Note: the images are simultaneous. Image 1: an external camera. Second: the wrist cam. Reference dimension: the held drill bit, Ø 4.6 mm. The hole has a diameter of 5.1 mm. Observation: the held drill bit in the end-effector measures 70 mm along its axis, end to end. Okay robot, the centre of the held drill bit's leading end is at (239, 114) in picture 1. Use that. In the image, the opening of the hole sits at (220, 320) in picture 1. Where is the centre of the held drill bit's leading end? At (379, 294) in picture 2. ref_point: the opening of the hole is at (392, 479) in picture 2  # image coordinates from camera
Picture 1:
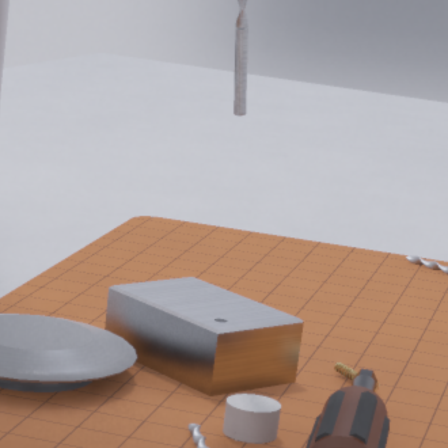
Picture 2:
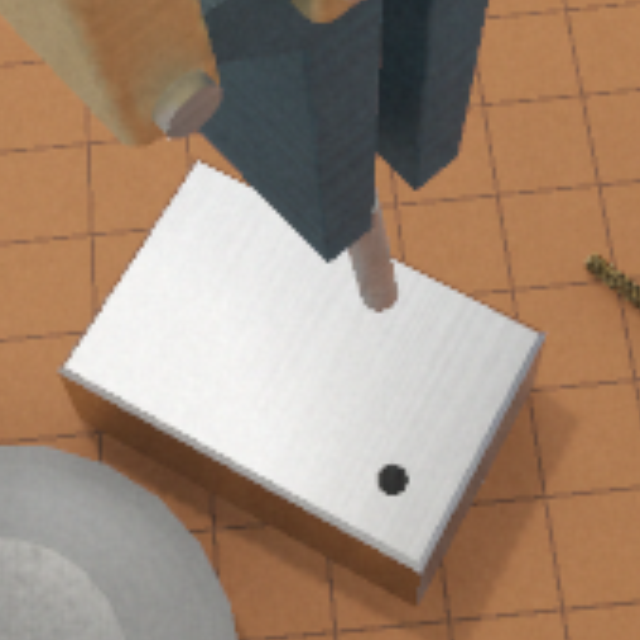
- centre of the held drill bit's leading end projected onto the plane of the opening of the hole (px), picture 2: (378, 478)
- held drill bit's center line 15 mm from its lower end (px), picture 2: (369, 252)
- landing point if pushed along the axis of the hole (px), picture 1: (215, 319)
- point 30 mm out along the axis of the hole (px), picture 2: (394, 420)
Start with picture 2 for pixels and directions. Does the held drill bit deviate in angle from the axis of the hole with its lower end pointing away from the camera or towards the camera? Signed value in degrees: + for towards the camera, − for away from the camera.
-4
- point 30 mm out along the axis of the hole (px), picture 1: (230, 244)
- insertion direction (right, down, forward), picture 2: [0.04, 0.46, 0.89]
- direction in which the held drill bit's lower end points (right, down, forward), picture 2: [0.12, 0.41, 0.91]
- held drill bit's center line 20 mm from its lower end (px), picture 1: (241, 59)
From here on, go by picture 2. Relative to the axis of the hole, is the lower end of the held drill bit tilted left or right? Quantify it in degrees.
right, 5°
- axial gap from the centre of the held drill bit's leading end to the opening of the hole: 78.2 mm
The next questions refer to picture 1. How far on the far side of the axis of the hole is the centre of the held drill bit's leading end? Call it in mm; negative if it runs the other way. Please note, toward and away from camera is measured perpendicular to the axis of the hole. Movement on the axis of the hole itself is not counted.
0.9
